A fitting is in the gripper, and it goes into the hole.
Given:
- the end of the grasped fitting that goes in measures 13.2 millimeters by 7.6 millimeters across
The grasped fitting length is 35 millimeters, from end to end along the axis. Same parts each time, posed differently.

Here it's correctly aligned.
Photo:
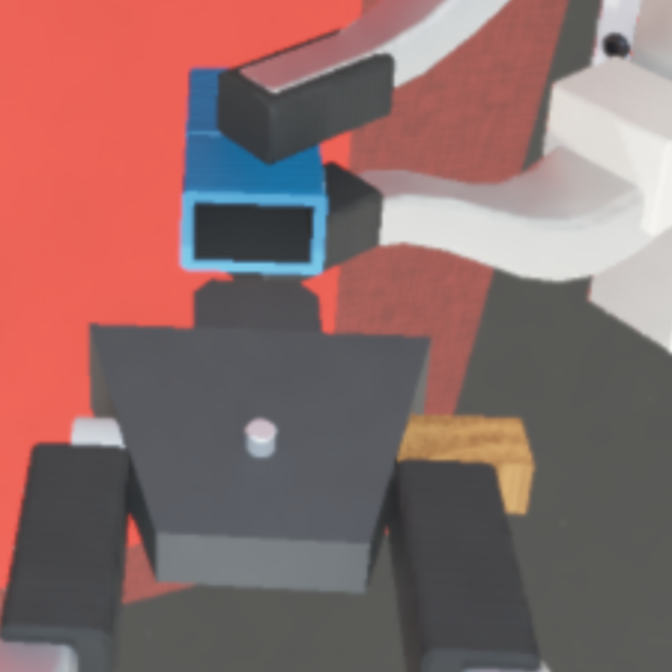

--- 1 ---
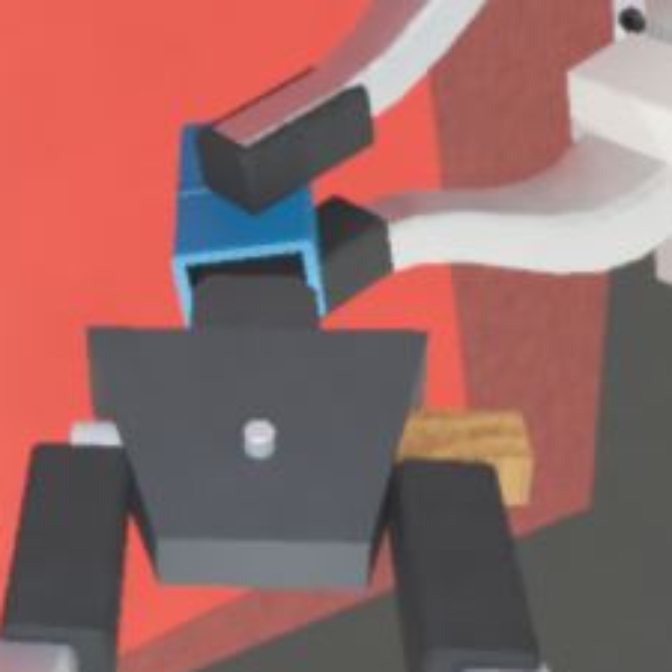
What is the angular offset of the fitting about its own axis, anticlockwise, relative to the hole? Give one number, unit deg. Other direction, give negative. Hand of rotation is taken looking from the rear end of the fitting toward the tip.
-9.0

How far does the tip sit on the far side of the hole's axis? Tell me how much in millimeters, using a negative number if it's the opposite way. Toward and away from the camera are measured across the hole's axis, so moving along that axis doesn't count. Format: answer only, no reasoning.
-7.5

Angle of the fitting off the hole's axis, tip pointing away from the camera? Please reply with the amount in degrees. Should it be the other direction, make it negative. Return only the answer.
-1.3

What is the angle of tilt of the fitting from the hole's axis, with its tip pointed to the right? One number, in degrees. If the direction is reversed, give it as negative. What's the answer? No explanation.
-0.3
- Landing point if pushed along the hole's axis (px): [251, 234]

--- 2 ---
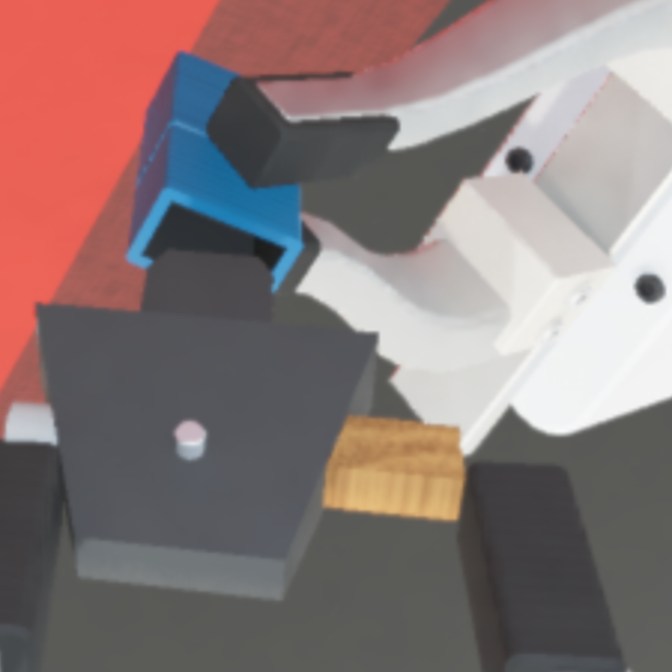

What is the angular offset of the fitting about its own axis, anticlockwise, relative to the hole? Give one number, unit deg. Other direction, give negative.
24.1

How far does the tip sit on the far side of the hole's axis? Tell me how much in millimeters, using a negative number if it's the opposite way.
-0.1

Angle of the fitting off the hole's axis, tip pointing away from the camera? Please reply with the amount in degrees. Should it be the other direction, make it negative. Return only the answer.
-6.8

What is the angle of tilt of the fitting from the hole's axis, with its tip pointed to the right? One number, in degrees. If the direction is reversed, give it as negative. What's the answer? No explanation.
3.1
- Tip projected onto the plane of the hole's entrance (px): [213, 251]

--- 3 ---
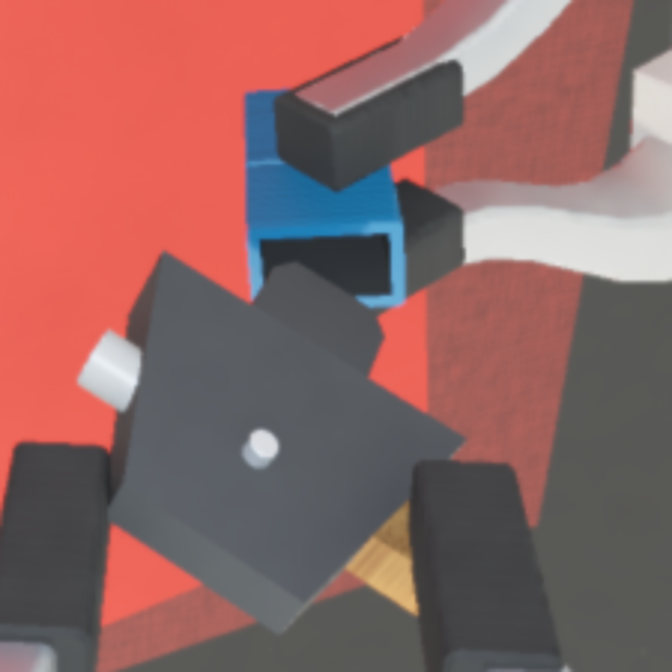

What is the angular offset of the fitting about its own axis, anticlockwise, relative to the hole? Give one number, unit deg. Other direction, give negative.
-28.1

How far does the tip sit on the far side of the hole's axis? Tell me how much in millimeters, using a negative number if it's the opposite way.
1.6

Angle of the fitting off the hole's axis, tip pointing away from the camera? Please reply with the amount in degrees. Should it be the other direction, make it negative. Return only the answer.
-0.8

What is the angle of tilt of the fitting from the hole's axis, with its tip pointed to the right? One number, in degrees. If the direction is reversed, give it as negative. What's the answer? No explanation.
21.1
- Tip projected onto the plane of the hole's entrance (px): [322, 279]

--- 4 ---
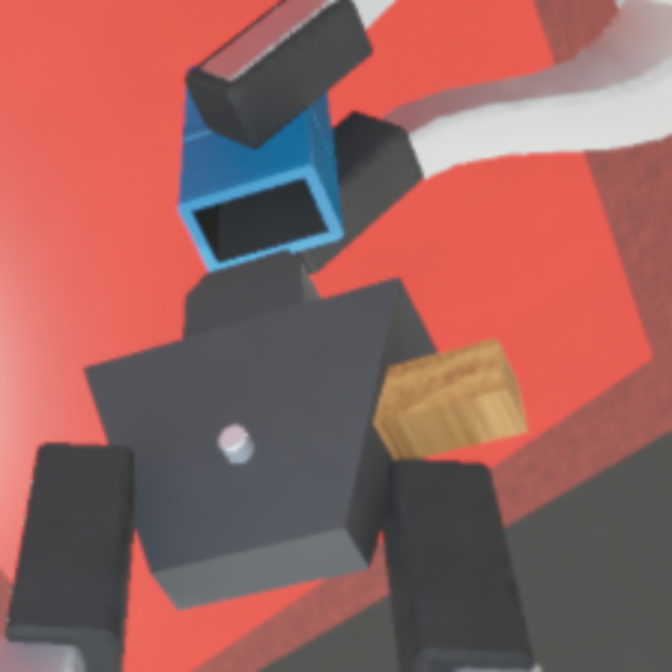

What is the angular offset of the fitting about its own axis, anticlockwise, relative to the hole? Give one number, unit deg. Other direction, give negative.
2.5

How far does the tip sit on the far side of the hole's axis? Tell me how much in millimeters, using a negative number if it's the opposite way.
-1.7

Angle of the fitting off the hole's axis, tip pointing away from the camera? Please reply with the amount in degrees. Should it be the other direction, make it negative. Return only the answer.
-3.6

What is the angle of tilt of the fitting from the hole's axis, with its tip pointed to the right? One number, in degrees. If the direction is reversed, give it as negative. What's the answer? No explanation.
0.5
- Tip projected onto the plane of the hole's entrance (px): [255, 209]

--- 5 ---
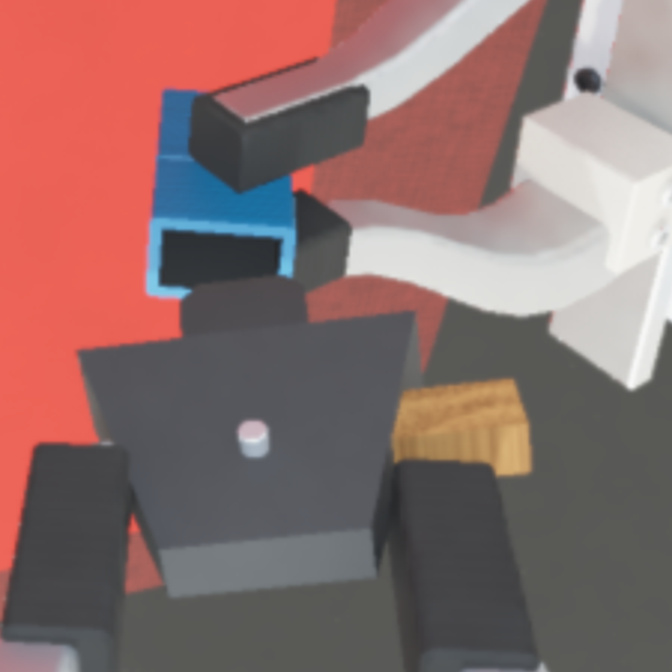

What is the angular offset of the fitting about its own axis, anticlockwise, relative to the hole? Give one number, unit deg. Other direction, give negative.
11.8

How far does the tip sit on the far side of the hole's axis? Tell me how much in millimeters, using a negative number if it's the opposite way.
-2.0

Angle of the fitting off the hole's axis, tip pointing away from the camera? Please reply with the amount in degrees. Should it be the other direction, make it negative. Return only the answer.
-0.2

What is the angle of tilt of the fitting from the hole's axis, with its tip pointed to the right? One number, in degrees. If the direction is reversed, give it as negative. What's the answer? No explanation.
-2.8
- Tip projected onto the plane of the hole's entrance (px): [243, 248]

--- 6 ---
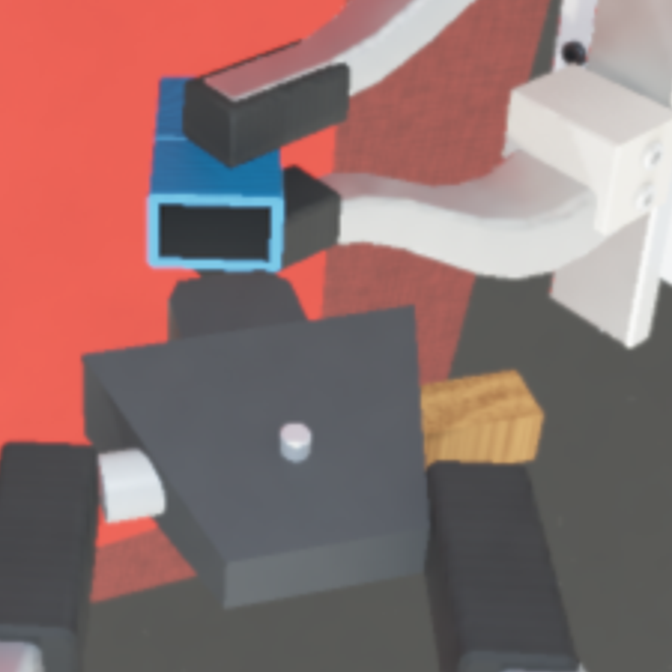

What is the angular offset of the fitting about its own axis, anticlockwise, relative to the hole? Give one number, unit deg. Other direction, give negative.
0.0

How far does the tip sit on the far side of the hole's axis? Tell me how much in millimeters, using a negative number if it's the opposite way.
-7.6

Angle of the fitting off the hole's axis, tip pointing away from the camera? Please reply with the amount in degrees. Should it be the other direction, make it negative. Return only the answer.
-3.5

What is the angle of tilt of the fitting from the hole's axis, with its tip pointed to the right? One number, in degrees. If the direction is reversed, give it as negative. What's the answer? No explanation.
-15.5
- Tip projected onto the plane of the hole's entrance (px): [220, 181]

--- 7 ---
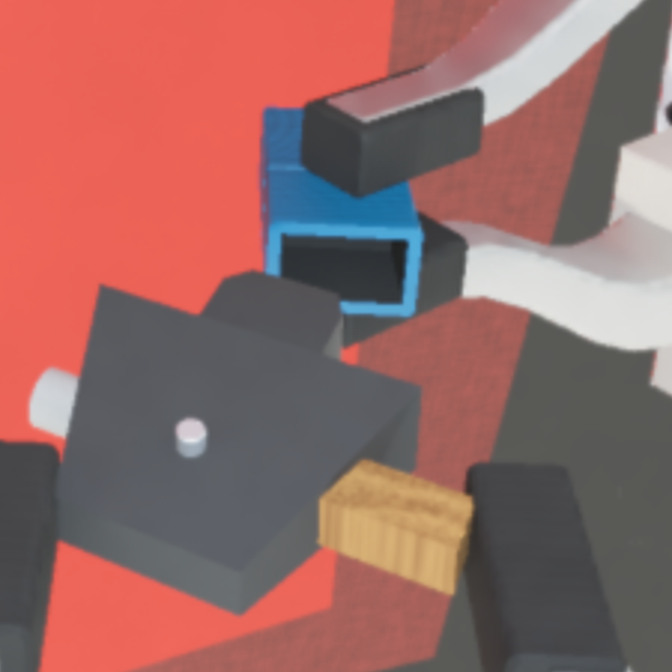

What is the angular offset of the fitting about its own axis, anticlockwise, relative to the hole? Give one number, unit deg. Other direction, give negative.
1.1

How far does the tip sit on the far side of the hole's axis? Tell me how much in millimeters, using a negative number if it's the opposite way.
-1.1

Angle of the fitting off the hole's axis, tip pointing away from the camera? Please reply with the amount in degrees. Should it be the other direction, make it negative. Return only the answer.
-6.1

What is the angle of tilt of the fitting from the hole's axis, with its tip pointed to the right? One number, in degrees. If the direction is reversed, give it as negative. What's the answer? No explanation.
24.9
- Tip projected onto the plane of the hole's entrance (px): [291, 265]
